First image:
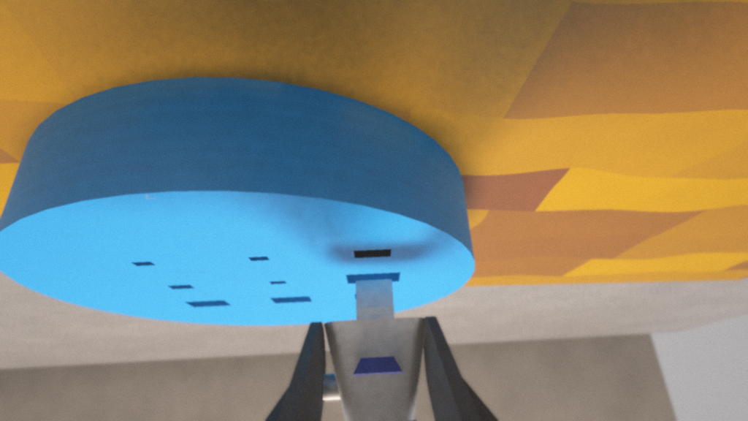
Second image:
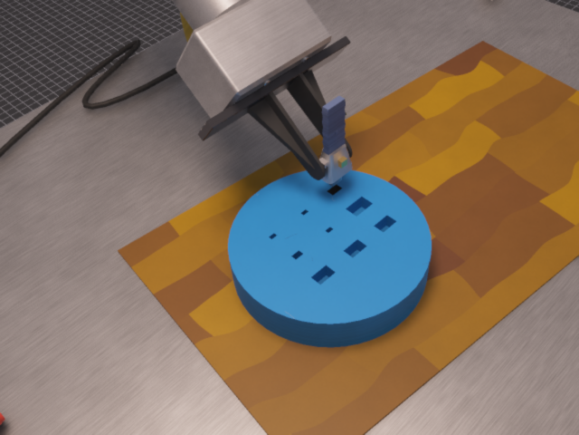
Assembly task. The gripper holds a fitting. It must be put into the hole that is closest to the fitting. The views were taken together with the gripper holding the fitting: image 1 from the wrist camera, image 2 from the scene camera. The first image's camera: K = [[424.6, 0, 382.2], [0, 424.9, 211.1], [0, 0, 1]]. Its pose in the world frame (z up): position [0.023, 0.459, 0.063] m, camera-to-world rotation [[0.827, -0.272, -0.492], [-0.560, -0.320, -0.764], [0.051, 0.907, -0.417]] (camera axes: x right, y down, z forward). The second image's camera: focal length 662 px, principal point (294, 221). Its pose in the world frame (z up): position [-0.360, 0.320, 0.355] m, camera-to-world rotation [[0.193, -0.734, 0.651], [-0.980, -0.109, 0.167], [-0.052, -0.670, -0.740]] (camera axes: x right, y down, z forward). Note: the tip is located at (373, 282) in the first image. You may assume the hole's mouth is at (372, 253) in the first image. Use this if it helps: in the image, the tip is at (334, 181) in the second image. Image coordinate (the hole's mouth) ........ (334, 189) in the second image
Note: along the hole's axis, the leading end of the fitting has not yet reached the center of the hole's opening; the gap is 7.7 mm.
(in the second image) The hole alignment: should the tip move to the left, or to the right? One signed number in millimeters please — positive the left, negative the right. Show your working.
Tip at (334, 181), hole at (334, 189)
Gap along the axis ≈ 7.7 mm
Pushed straight in, it lands at (334, 189)
Its miss has a component of 0.0 px to the right
Scale that way ≈ 1.43 px/mm
Offset = 0.0 / 1.43 = 0.0 mm
Final answer: 0.0

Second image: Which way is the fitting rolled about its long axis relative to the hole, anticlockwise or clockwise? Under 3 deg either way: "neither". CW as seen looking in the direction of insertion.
neither

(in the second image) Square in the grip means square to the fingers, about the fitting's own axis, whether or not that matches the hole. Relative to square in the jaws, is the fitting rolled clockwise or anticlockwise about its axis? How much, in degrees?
0 deg

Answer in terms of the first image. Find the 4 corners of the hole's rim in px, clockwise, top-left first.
(353, 250), (391, 249), (390, 256), (354, 258)

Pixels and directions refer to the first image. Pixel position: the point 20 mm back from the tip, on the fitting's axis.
(377, 366)

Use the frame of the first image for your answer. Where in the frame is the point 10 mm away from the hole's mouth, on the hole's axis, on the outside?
(374, 291)

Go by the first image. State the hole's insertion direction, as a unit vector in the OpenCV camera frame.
[-0.05, -0.91, 0.42]

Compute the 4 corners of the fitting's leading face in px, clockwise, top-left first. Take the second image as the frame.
(327, 183), (336, 176), (341, 180), (332, 186)

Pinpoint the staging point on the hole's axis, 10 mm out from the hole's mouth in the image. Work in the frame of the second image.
(334, 179)

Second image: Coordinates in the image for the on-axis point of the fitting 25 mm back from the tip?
(334, 154)

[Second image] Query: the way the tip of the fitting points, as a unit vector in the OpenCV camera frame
[0.05, 0.67, 0.74]

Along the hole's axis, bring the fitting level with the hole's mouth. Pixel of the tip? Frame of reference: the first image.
(372, 253)

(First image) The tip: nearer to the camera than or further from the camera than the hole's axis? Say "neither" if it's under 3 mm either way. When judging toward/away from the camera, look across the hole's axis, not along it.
neither
